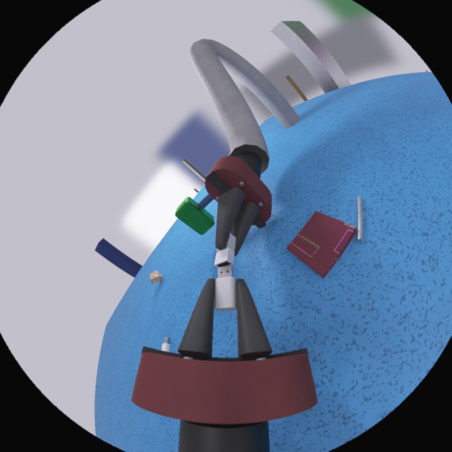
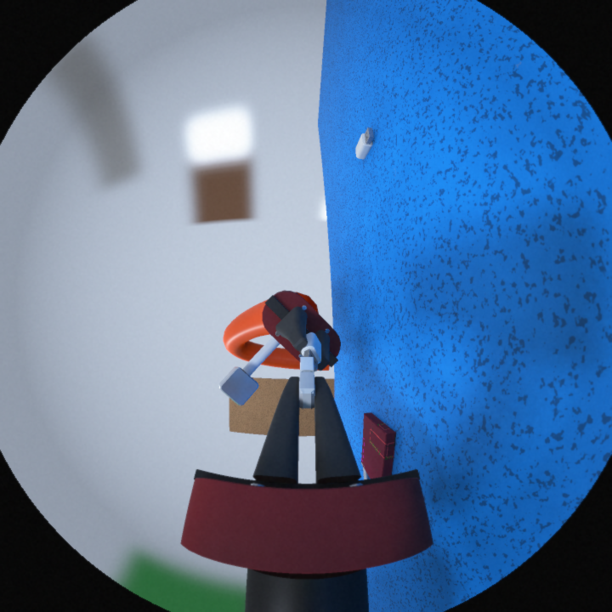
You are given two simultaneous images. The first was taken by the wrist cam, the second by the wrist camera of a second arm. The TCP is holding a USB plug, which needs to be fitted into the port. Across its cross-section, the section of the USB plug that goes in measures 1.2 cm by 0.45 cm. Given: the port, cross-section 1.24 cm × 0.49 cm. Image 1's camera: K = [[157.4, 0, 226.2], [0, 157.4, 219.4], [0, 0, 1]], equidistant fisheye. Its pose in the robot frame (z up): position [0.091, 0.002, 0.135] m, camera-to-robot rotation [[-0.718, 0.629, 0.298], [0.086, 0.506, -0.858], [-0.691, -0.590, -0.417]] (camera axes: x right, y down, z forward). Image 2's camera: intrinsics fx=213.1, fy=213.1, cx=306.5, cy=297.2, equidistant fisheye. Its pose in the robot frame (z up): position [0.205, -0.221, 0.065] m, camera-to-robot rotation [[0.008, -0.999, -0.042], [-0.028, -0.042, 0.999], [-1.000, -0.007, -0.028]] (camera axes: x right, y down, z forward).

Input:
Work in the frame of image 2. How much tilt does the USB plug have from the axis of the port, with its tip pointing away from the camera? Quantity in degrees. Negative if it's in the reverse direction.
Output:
-7
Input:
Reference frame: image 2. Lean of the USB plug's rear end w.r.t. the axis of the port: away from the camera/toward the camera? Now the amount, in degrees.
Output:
7 degrees away
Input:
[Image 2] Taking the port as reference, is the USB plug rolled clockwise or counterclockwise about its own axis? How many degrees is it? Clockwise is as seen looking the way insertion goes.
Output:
29 degrees clockwise
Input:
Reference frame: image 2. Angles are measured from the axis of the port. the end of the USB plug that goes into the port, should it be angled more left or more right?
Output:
right
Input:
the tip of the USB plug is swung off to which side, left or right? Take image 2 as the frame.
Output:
left
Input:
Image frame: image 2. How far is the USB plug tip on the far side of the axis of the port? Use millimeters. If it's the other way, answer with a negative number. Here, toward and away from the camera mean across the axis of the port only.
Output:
0.1
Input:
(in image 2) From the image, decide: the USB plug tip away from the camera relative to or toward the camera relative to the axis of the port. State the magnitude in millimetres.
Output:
0.1 mm away
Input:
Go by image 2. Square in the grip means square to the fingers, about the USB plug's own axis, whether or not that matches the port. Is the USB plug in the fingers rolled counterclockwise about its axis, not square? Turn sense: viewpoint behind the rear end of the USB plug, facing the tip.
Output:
yes
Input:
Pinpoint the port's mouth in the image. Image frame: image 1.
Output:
(223, 264)
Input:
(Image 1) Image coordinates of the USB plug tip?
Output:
(225, 267)
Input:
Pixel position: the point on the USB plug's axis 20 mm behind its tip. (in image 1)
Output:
(225, 288)
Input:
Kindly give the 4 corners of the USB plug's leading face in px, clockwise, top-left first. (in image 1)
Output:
(217, 267), (231, 265), (232, 267), (219, 269)
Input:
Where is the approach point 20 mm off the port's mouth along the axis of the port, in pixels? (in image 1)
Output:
(220, 286)
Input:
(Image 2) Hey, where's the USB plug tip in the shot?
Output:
(310, 365)
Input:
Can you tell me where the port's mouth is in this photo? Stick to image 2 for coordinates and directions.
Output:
(306, 366)
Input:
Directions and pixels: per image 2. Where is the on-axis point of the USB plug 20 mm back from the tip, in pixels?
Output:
(311, 351)
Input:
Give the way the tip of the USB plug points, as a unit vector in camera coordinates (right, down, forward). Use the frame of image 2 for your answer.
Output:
[-0.06, 0.22, -0.97]
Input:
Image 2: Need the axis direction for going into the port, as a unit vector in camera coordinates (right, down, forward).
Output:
[0.00, 0.33, -0.94]
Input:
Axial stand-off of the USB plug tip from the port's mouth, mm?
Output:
1.7 mm
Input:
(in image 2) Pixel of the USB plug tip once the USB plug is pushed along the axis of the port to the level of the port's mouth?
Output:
(310, 366)
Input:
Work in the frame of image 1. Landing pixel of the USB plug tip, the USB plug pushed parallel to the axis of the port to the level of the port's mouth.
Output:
(225, 265)
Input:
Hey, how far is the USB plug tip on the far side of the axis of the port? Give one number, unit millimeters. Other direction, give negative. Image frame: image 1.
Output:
1.4
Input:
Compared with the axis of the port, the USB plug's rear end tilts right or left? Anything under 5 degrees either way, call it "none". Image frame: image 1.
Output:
right
